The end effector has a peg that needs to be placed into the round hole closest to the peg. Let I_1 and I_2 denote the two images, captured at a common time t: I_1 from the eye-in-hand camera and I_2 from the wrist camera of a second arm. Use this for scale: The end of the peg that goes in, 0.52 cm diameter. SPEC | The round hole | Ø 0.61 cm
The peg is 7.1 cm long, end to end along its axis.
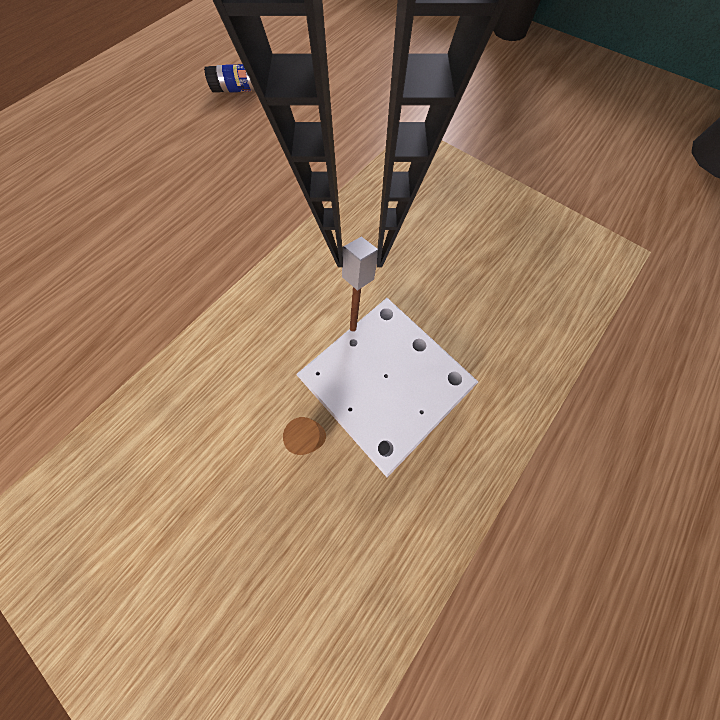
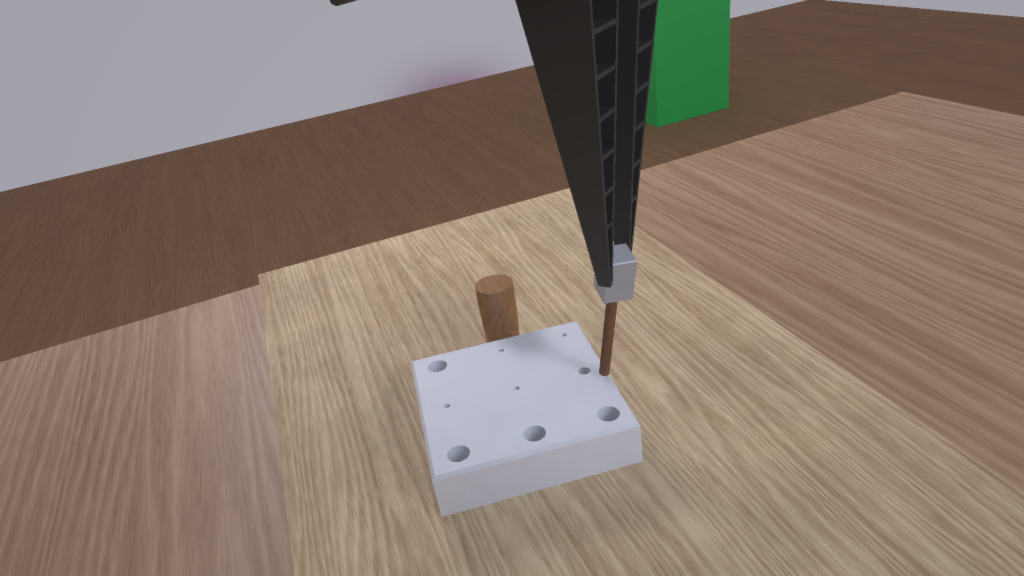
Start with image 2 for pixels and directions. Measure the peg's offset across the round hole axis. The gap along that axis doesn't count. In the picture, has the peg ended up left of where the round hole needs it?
No
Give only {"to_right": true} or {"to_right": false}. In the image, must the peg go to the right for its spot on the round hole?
{"to_right": false}
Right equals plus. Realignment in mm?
-9.7 mm
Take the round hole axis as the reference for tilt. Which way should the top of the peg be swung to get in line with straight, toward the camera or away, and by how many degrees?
Away from the camera, 9°
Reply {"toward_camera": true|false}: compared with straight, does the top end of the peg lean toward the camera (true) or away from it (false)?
{"toward_camera": true}
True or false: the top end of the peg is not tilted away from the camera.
True
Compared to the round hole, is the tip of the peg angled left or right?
Left.
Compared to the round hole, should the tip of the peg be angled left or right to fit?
Right.
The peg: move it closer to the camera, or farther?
Farther
